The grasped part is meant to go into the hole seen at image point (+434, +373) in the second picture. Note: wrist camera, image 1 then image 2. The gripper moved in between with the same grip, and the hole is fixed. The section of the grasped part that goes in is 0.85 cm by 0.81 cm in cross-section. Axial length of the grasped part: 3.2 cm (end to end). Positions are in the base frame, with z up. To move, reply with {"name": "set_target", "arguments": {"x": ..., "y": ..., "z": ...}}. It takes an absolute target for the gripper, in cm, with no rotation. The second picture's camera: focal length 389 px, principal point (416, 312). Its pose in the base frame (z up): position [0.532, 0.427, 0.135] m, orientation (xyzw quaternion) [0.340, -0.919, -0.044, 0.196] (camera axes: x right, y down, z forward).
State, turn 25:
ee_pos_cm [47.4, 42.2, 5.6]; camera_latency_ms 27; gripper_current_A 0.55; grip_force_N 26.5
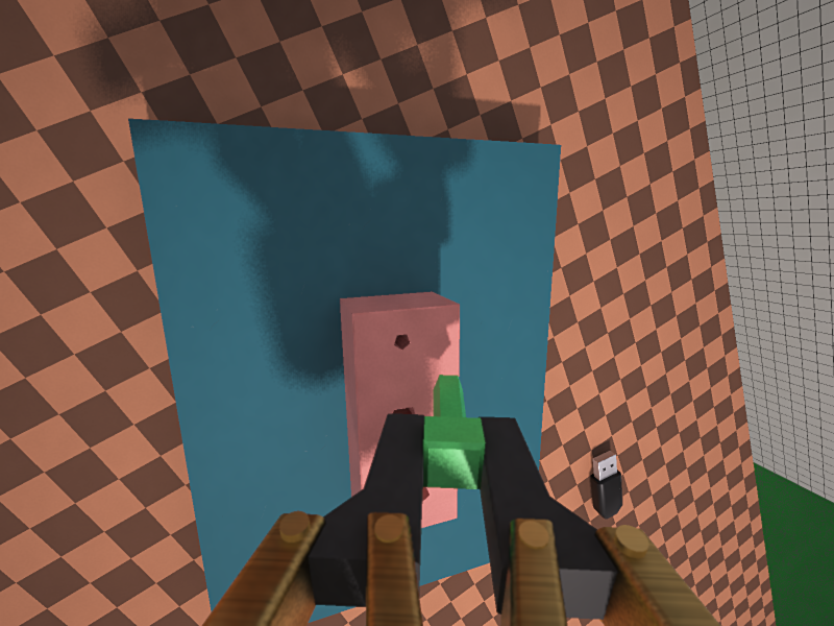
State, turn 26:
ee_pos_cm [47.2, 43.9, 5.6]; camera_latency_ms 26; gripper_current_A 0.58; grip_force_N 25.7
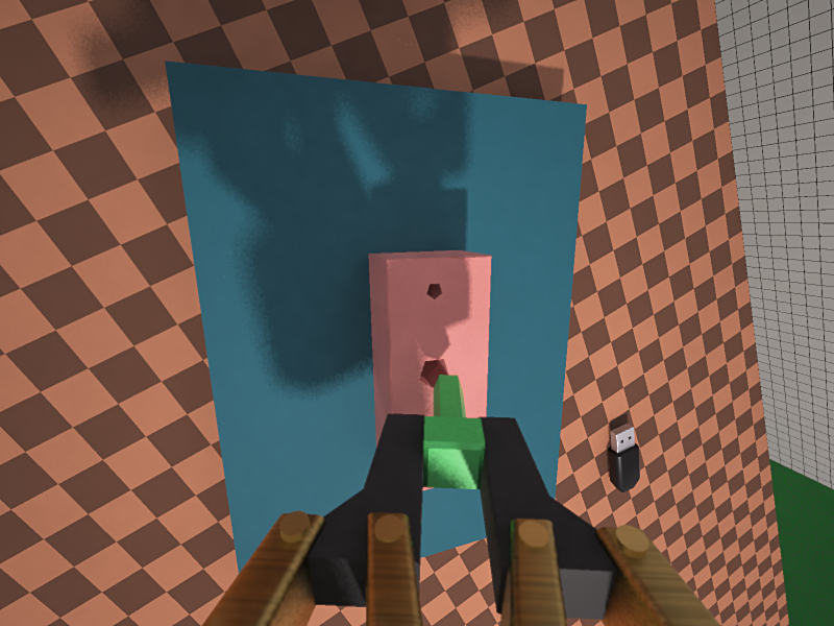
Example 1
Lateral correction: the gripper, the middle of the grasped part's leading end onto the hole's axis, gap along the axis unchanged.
{"name": "set_target", "arguments": {"x": 47.2, "y": 43.9, "z": 5.6}}
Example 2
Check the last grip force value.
25.7 N
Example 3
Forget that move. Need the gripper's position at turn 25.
[47.4, 42.2, 5.6]
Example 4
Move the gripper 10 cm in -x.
{"name": "set_target", "arguments": {"x": 37.2, "y": 43.9, "z": 5.6}}
